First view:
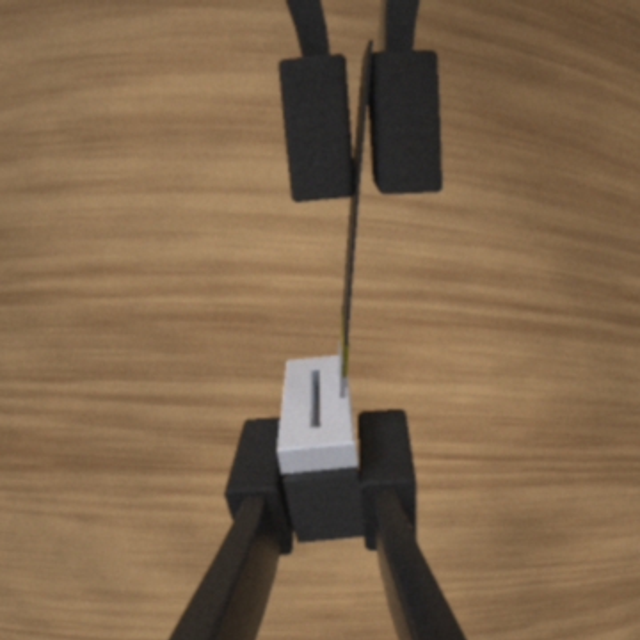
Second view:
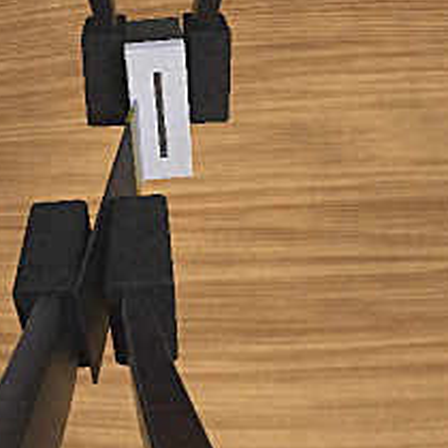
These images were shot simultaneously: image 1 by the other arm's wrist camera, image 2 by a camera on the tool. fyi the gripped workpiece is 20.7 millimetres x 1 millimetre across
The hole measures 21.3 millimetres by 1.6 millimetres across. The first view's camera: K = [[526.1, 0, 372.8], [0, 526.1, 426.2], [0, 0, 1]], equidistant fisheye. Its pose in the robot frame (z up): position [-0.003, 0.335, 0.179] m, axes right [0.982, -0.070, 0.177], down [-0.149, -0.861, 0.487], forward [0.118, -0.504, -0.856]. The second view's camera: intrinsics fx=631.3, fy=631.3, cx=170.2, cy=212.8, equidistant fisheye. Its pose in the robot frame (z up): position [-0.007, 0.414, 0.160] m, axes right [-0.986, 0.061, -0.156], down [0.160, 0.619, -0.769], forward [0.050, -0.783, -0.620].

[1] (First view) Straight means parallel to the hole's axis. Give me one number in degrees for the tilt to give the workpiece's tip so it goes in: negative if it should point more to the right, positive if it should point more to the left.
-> -8°
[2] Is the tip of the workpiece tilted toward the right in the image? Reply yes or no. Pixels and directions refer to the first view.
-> no
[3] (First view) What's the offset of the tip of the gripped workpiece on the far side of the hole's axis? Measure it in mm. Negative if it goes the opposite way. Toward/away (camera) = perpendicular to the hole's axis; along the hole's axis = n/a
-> +4
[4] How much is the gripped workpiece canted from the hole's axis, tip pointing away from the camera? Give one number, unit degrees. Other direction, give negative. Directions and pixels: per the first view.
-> -1
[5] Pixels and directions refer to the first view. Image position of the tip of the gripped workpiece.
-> [341, 372]
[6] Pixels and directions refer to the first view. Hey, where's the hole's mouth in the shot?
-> [315, 394]
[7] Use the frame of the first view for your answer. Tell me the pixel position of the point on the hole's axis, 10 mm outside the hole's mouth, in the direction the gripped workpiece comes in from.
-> [309, 346]
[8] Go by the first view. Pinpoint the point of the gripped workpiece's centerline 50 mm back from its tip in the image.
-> [362, 101]
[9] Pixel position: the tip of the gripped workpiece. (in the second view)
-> [138, 140]
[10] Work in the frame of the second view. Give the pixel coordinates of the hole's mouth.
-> [160, 117]
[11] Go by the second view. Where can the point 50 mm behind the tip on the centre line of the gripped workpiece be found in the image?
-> [96, 299]
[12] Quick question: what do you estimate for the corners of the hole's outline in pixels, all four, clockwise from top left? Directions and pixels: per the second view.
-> [152, 73], [160, 72], [167, 158], [160, 159]
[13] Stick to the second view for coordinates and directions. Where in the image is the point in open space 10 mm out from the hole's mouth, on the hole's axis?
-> [162, 138]
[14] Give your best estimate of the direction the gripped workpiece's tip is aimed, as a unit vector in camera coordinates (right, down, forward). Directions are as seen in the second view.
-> [0.09, -0.60, 0.80]
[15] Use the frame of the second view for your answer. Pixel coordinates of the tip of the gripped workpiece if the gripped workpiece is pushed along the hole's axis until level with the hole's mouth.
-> [138, 136]
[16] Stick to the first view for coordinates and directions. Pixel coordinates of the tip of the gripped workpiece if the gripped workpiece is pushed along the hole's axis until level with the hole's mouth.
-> [342, 380]
